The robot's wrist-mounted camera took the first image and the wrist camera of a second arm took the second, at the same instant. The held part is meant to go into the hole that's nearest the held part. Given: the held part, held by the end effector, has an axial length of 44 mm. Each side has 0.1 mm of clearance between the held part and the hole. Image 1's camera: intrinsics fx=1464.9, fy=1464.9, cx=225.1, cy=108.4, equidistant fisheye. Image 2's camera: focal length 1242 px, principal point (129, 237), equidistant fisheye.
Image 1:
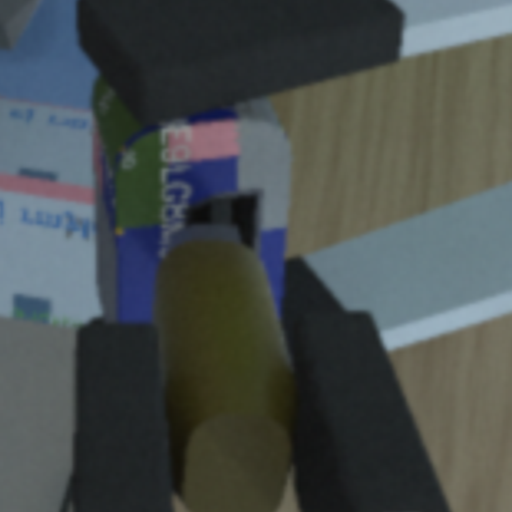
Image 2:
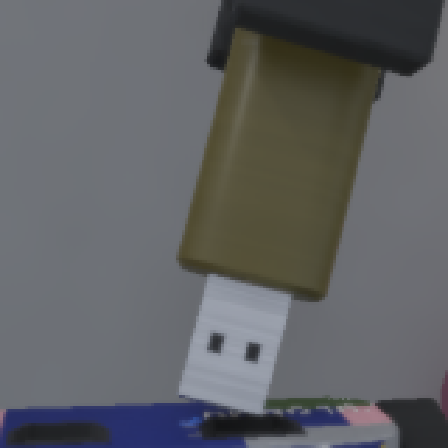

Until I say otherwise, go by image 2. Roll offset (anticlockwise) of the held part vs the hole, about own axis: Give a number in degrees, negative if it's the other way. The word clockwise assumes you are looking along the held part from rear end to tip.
-6
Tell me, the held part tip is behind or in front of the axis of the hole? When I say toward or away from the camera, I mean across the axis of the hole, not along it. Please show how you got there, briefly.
Image 2: tip at (218, 405), hole at (249, 426)
Image 1: tip at (199, 257), hole at (222, 227)
Let g be the gap along the axis, d the offset away from image 2's camera, and s the offset to the right in image 2
s ≈ -2.9 mm
In image 2 it looks 2.0 mm out along the axis: 0.97 g + 0.23 d = 2.0
In image 1 it looks -3.5 mm across the axis (right is positive): -0.91 d + 0.41 s = -3.5
Solving: g = 1.5 mm, d = 2.5 mm
So: Behind
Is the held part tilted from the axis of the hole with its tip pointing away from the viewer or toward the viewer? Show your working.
If it were straight, the held part would be seen about 77° from end-on
It's seen about 88° from end-on
Its rear end leans 88 - 77 = 11° away from the viewer, so its tip points toward the viewer
So: Toward
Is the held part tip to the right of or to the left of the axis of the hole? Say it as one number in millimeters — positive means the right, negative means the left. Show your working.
Tip at (218, 405), hole at (249, 426)
Gap along the axis ≈ 1.5 mm
Pushed straight in, it lands at (218, 420)
Its miss has a component of 31.0 px to the left
Scale that way ≈ 10.55 px/mm
Offset = 31.0 / 10.55 = 2.9 mm
So: -2.9
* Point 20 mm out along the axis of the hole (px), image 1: (269, 351)
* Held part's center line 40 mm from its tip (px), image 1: (231, 445)
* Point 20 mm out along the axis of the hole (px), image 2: (246, 212)
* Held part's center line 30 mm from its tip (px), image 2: (294, 105)
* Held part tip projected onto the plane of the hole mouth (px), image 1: (196, 248)
